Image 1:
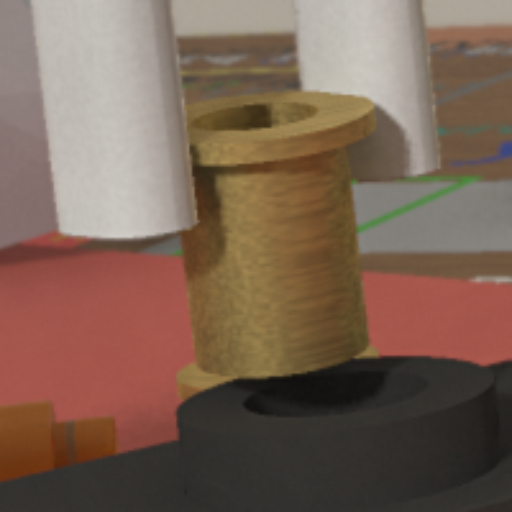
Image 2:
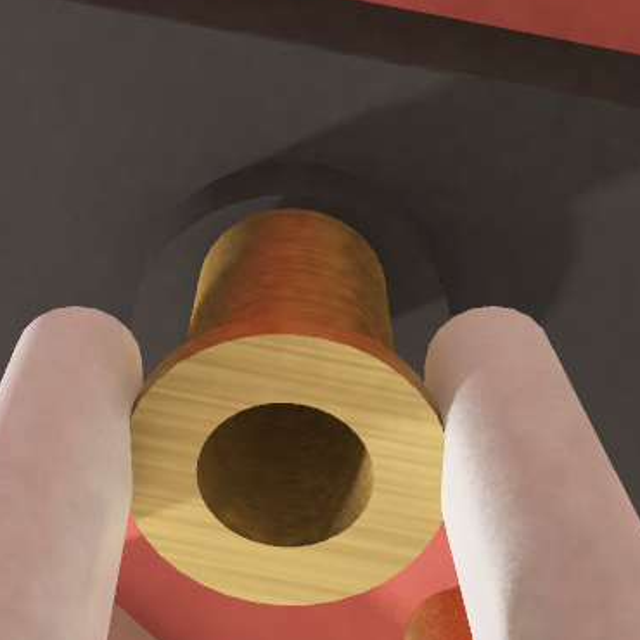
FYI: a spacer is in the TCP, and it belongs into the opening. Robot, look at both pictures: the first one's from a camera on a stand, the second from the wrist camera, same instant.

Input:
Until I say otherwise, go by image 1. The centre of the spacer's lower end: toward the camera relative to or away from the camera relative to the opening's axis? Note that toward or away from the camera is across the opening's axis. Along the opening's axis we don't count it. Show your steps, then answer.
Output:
Image 1: leading end at (282, 352), opening at (336, 393)
Image 2: leading end at (292, 292), opening at (291, 342)
Let g be the gap along the axis, d the offset away from image 1's camera, and s the offset to the right in image 1
s ≈ -4.5 mm
In image 1 it looks 4.5 mm out along the axis: 0.98 g + 0.22 d = 4.5
In image 2 it looks -4.2 mm out along the axis: 0.52 g - 0.64 d + 0.56 s = -4.2
Solving: g = 3.4 mm, d = 5.4 mm
Final answer: Away

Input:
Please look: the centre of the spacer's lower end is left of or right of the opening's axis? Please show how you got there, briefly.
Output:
Leading end at (282, 352), opening at (336, 393)
Gap along the axis ≈ 3.4 mm
Pushed straight in, it lands at (286, 386)
Its miss has a component of 48.2 px left
Scale that way ≈ 10.8 px/mm
Offset = 48.2 / 10.8 = 4.5 mm
Final answer: Left

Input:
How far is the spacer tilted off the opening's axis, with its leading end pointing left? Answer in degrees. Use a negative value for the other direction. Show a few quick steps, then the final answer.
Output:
Leading end at (282, 352)
20 mm back along its center line: (258, 146)
If it were straight, that would be at (259, 143)
The difference has a component of 0.9 px left
At about 10.9 px/mm, that's 0.9 / 10.9 = 0.1 mm
Its tail end leans asin(0.1 / 20) = 0° that way
Final answer: 0

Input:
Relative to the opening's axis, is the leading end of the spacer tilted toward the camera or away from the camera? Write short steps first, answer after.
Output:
If it were straight, the spacer would be seen about 78° from end-on
It's seen about 75° from end-on
Its tail end leans 78 - 75 = 3° toward the camera, so its leading end points away from the camera
Final answer: Away

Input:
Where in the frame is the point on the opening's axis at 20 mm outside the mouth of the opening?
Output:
(312, 183)

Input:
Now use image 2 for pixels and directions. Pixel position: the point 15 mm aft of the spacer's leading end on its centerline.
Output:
(287, 401)

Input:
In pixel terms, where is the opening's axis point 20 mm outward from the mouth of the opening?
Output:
(296, 489)

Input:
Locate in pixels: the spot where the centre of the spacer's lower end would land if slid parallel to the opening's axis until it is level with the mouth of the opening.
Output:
(291, 273)

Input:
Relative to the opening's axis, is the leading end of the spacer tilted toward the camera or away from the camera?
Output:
Toward
